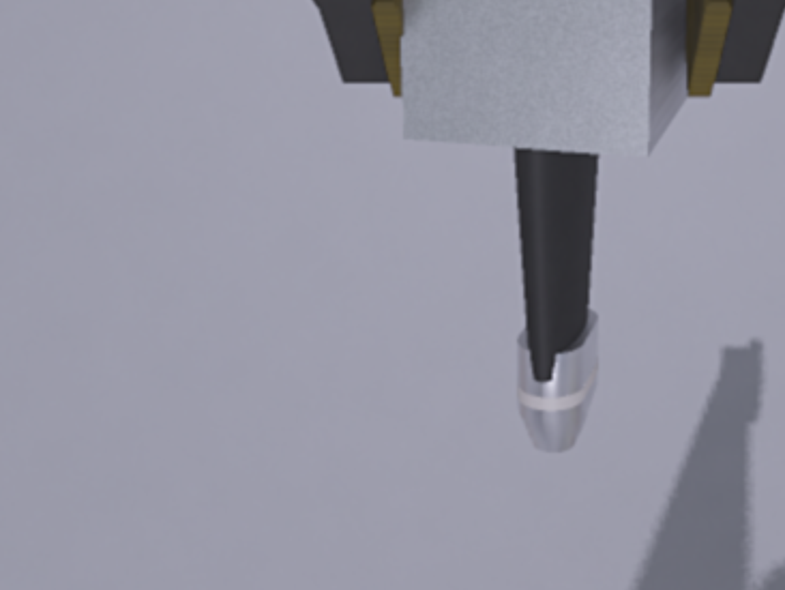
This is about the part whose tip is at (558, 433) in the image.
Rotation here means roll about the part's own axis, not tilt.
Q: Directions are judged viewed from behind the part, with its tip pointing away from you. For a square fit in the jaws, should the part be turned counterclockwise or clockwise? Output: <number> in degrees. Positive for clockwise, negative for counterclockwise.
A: -14
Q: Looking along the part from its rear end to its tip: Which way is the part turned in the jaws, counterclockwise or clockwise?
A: Clockwise
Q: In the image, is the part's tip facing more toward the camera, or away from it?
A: Away
